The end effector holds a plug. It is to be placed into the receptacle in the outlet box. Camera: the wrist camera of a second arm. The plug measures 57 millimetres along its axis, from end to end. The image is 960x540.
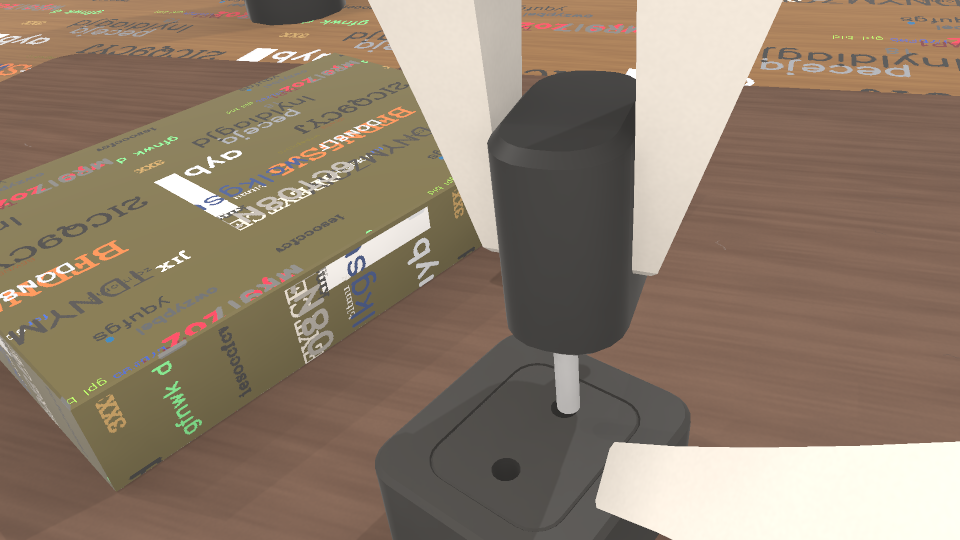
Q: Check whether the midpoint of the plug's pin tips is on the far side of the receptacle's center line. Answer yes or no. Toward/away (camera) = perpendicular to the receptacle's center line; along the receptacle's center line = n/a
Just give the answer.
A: yes
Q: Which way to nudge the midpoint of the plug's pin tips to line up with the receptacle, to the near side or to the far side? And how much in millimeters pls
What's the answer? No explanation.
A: near side, 12 mm
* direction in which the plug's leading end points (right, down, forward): [0.11, 0.81, 0.58]
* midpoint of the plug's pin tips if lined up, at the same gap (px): (535,419)
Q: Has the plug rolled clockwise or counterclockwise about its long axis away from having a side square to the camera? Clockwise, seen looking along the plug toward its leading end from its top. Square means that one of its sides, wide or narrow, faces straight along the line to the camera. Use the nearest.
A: clockwise
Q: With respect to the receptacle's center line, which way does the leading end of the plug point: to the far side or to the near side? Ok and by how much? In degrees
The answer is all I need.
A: far side, 0.5 degrees
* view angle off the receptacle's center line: 42.0 degrees
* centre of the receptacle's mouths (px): (536,437)
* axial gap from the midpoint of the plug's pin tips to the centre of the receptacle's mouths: 5 mm
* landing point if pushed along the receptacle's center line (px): (582,391)
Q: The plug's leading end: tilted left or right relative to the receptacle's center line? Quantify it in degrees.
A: right, 1.5 degrees
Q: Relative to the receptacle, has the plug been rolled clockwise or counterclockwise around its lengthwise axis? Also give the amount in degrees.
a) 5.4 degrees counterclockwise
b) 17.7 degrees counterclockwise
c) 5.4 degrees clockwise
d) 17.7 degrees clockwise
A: b
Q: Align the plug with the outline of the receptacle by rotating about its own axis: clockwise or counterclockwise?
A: clockwise
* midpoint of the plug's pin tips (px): (581,373)
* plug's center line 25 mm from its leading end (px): (578,273)
